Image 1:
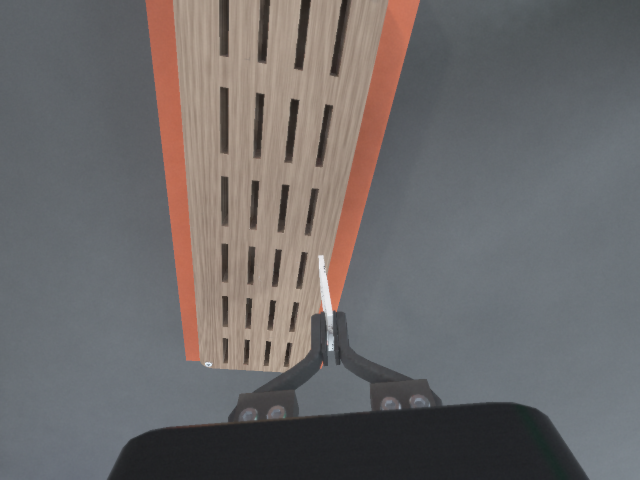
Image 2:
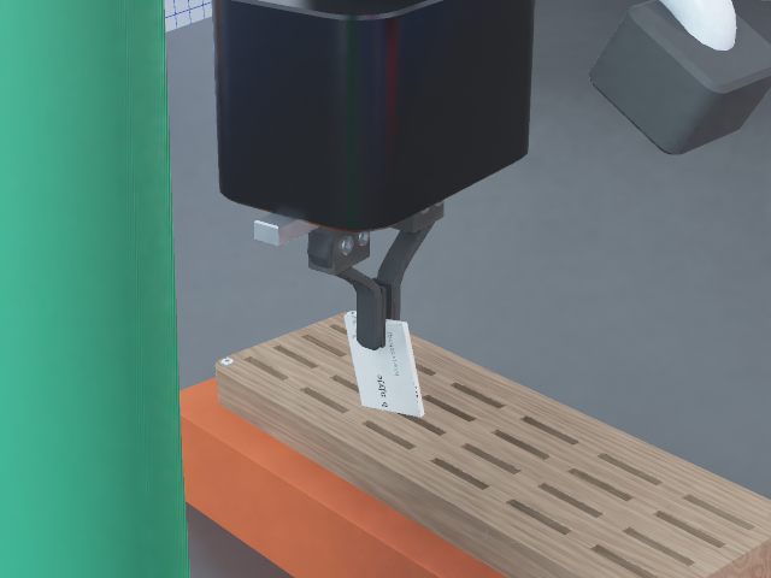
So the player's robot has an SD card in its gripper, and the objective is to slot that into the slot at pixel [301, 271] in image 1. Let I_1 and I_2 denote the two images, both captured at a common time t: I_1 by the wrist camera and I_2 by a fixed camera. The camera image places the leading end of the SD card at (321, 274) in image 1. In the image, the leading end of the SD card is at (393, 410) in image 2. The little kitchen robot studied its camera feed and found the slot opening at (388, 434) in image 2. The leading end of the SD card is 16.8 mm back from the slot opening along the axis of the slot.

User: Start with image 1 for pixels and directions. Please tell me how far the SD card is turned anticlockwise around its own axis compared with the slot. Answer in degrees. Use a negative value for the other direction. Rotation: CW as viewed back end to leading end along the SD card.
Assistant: +12

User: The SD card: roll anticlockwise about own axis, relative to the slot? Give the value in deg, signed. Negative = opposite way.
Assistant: +12

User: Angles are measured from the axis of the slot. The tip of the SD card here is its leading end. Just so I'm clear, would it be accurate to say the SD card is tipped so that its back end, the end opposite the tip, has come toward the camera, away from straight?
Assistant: No

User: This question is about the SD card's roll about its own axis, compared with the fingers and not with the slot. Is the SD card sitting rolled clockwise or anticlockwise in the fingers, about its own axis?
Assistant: clockwise

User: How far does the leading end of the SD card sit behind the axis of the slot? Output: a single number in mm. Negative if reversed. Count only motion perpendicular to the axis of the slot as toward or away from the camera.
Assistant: -12

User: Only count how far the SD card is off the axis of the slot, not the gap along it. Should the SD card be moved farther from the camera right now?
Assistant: Yes

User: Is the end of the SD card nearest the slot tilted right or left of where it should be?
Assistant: left

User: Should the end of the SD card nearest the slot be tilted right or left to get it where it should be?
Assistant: right
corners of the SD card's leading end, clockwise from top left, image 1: (318, 255), (323, 254), (324, 291), (320, 291)
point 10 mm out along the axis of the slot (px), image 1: (301, 284)
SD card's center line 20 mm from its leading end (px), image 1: (326, 308)
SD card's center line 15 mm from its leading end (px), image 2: (384, 368)
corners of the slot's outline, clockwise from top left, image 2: (361, 423), (368, 419), (416, 446), (409, 449)
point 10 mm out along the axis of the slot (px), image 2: (386, 407)
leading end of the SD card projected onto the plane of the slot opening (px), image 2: (395, 456)
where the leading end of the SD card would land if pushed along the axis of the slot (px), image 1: (320, 253)
